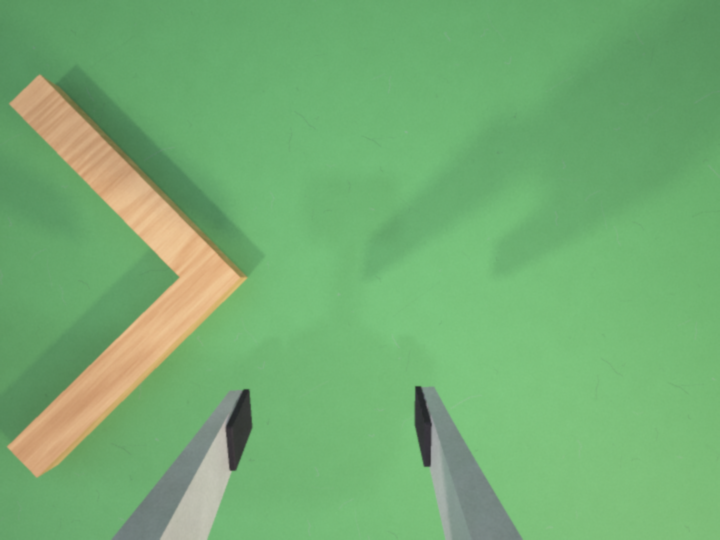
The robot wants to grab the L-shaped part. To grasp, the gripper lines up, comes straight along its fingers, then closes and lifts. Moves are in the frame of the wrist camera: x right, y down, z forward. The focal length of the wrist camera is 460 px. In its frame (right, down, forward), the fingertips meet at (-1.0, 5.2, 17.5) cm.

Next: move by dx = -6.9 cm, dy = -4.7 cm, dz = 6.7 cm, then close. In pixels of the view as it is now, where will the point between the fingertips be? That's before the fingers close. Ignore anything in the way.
(208, 278)

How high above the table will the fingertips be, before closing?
1.2 cm

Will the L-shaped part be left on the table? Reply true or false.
false

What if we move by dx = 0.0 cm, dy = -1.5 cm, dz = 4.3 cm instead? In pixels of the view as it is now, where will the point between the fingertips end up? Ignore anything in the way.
(338, 348)

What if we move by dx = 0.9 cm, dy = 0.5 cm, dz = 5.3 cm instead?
(357, 384)
